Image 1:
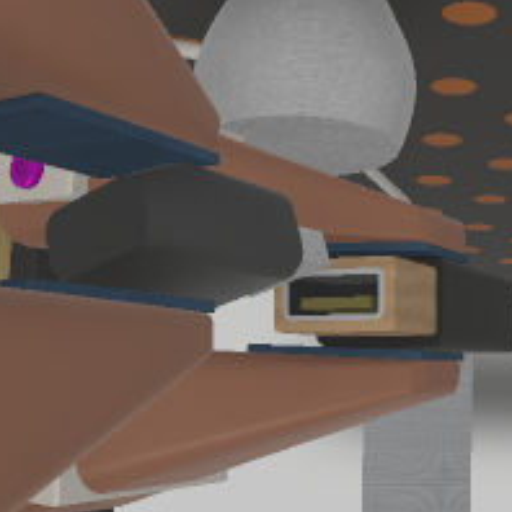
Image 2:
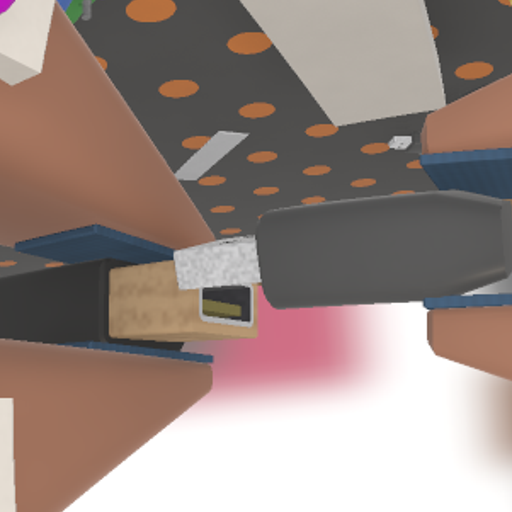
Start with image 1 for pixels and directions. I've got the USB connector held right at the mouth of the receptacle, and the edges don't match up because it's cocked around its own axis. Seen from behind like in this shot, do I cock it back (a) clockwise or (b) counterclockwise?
a

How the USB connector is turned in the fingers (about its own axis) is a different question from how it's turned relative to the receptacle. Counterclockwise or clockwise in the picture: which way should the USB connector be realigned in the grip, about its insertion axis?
clockwise

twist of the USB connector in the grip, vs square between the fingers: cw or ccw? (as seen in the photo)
ccw

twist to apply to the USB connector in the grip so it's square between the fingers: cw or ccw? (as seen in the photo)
cw

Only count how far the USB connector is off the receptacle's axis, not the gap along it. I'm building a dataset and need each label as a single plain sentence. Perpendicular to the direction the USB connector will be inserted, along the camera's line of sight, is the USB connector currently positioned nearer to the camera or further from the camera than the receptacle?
It is positioned further from the camera.

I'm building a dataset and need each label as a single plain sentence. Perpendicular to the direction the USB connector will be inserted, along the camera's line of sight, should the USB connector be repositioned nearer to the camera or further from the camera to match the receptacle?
It should be repositioned nearer to the camera.

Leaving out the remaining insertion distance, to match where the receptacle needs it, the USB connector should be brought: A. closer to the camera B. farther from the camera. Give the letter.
A

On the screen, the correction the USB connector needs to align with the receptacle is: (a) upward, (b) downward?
(b) downward
